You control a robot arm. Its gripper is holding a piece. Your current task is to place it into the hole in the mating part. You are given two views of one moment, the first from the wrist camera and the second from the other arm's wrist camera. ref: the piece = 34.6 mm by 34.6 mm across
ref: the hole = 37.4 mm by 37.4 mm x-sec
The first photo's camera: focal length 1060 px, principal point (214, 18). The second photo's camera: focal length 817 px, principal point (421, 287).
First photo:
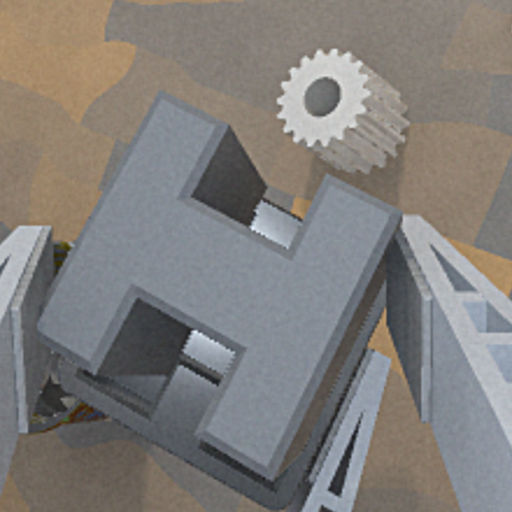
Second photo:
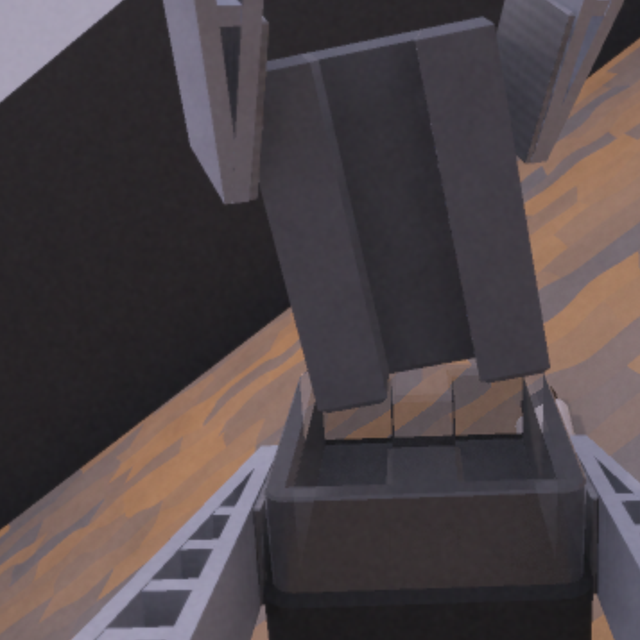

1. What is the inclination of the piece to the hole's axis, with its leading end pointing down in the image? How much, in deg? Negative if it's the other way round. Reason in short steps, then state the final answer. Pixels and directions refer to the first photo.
Leading end at (256, 300)
50 mm back along its center line: (212, 272)
If it were straight, that would be at (270, 307)
The difference has a component of 34.9 px up in the image
At about 8.49 px/mm, that's 34.9 / 8.49 = 4.1 mm
Its back end leans asin(4.1 / 50) = 5° that way, so its leading end points down in the image
Answer: +5
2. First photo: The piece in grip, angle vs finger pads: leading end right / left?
Right
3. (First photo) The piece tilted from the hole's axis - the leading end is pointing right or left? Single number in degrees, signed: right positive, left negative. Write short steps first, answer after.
Leading end at (256, 300)
50 mm back along its center line: (212, 272)
If it were straight, that would be at (270, 307)
The difference has a component of 58.2 px left
At about 8.23 px/mm, that's 58.2 / 8.23 = 7.1 mm
Its back end leans asin(7.1 / 50) = 8° that way, so its leading end points right
Answer: +8
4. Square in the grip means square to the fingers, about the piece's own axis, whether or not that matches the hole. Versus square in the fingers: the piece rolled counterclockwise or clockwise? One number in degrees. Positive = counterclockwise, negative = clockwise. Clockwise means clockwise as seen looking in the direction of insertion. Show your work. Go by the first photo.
Across its leading end, its midline runs from (211, 390) to (300, 213)
Square in the fingers, that would run from (260, 402) to (253, 202)
So it's rolled about 30° clockwise
Answer: -30
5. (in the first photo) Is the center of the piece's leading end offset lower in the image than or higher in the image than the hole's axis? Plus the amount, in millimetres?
Higher, 4.9 mm
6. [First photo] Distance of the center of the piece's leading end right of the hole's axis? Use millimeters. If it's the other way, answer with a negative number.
+4.7
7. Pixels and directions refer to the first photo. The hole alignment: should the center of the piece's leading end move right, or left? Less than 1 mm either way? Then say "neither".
Left
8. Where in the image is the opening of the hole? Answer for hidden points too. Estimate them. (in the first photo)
(228, 328)
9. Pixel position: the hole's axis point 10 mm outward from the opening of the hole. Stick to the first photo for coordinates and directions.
(228, 330)
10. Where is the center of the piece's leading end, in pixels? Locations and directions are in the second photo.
(432, 352)
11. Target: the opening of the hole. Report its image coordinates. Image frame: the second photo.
(423, 418)
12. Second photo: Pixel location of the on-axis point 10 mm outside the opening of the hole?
(421, 362)
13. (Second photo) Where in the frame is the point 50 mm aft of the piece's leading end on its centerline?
(368, 47)
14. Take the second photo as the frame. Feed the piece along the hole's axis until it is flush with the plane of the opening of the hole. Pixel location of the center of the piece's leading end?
(433, 400)
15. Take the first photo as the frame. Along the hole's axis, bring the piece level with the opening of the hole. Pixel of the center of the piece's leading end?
(255, 299)
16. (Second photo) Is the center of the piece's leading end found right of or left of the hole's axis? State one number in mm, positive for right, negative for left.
+1.8
